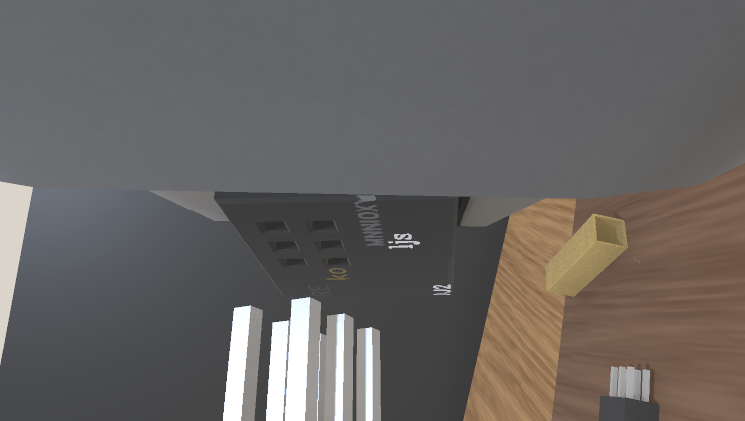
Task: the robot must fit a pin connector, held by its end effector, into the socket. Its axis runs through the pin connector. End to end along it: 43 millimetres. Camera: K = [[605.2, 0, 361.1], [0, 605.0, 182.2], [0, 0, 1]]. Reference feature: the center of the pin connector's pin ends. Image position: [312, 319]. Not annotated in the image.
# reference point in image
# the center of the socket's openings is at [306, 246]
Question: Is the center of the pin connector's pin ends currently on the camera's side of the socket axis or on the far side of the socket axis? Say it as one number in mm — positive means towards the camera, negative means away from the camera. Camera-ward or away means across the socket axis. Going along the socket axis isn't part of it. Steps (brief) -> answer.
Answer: Tip at [312, 319], socket at [306, 246]
Gap along the axis ≈ 19.0 mm
Pushed straight in, it lands at [321, 188]
Its miss has a component of 59.2 px towards the camera
Scale that way ≈ 2.65 px/mm
Offset = 59.2 / 2.65 = 22.3 mm
Answer: 22.3

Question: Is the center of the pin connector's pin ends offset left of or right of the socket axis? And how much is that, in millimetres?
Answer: Right, 1.6 mm

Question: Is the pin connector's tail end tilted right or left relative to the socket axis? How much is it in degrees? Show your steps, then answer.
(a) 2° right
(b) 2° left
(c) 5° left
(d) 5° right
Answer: Tip at [312, 319]
10 mm back along its center line: [309, 403]
If it were straight, that would be at [306, 402]
The difference has a component of 2.8 px right
At about 8.4 px/mm, that's 2.8 / 8.4 = 0.3 mm
Its tail end leans asin(0.3 / 10) = 2° that way, so its tip points left
Answer: a

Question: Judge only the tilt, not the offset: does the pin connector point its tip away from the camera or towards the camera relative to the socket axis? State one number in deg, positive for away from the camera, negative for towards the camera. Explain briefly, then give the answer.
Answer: If it were straight, the pin connector would be seen about 75° from end-on
It's seen about 76° from end-on
Its tail end leans 76 - 75 = 1° away from the camera, so its tip points towards the camera
Answer: -1

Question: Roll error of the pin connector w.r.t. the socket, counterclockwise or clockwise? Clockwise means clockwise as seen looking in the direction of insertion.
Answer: Counterclockwise

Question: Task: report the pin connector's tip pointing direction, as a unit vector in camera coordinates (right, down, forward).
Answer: [0.00, -0.90, 0.44]

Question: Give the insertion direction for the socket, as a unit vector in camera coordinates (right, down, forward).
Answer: [0.03, -0.88, 0.48]
